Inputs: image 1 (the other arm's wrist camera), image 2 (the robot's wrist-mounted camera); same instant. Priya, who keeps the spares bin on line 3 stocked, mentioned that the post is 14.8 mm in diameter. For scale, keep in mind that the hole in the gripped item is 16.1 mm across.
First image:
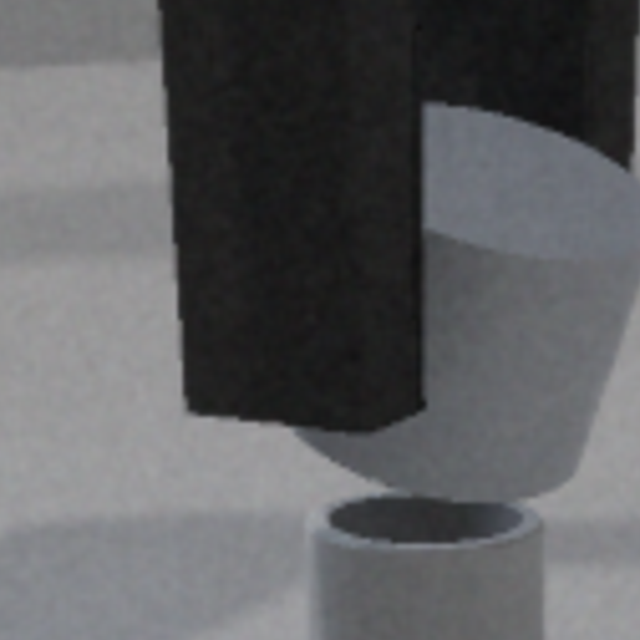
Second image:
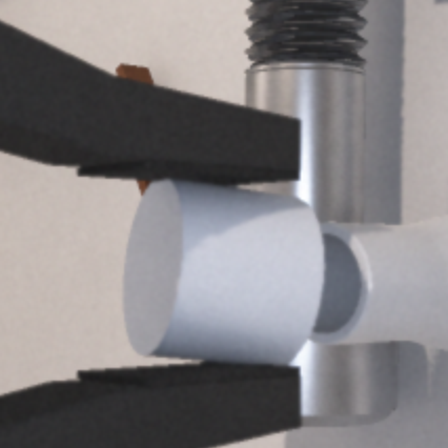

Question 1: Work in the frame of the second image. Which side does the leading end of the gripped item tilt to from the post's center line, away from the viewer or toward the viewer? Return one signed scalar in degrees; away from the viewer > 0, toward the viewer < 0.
-21
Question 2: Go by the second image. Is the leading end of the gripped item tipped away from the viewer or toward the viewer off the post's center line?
toward
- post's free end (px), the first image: [424, 517]
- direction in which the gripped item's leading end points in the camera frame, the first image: [-0.18, 0.85, 0.50]
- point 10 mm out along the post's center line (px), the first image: [423, 360]
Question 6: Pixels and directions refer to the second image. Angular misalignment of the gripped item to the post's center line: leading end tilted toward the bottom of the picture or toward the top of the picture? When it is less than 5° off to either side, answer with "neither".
down
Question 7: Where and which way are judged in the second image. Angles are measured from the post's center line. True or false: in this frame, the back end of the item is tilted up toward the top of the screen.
True
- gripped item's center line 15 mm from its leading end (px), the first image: [486, 202]
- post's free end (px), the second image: [322, 283]
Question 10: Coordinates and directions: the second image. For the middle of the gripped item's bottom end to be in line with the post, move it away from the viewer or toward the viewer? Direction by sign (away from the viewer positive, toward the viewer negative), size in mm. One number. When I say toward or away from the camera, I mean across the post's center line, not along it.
0.1
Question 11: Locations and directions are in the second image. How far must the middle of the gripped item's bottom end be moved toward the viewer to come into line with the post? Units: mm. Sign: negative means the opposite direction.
-0.1
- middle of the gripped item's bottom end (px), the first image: [421, 417]
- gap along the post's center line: 6.5 mm
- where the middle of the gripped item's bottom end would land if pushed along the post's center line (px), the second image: [323, 281]
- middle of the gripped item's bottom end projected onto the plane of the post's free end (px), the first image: [421, 518]
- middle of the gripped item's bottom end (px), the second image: [285, 282]
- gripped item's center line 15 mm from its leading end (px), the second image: [164, 267]
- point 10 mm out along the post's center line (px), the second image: [263, 284]
